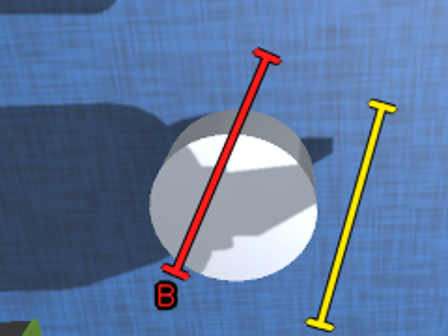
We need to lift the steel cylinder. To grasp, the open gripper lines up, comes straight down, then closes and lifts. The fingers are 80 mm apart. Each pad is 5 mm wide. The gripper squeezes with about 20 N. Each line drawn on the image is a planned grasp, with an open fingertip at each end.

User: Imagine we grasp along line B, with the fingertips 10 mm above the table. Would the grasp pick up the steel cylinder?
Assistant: Yes
